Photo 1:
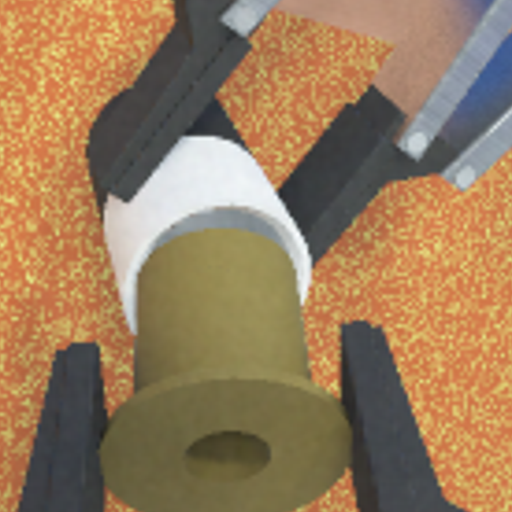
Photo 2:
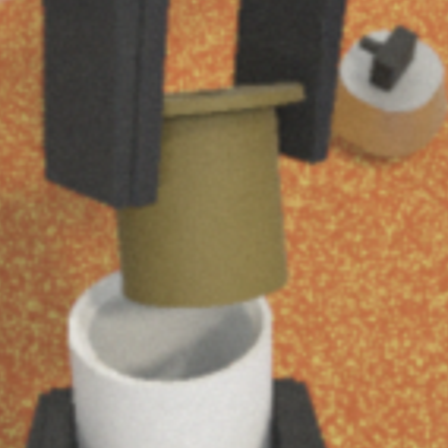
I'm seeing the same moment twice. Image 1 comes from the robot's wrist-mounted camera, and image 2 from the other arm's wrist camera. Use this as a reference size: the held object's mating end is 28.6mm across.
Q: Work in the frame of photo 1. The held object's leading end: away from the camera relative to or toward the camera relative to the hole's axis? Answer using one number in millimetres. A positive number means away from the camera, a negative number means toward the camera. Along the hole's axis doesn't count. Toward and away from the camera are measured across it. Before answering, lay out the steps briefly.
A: Photo 1: leading end at (216, 283), hole at (218, 285)
Photo 2: leading end at (205, 283), hole at (170, 317)
Let g be the gap along the axis, d the offset away from photo 1's camera, and s the offset to the right in photo 1
s ≈ -0.2 mm
In photo 1 it looks -0.4 mm out along the axis: 0.59 g + 0.81 d = -0.4
In photo 2 it looks 6.2 mm across the axis (right is positive): -0.85 d - 0.52 s = 6.2
Solving: g = 9.2 mm, d = -7.2 mm
=> -7.2
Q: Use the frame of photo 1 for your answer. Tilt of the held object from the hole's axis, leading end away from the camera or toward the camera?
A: toward
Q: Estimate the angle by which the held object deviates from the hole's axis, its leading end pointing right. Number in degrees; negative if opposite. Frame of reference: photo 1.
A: 15
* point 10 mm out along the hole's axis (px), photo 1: (232, 316)
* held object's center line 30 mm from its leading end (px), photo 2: (190, 108)
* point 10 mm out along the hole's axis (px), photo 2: (168, 269)
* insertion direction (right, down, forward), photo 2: [0.02, 0.94, 0.35]
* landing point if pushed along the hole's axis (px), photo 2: (205, 328)
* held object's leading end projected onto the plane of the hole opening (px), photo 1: (205, 256)
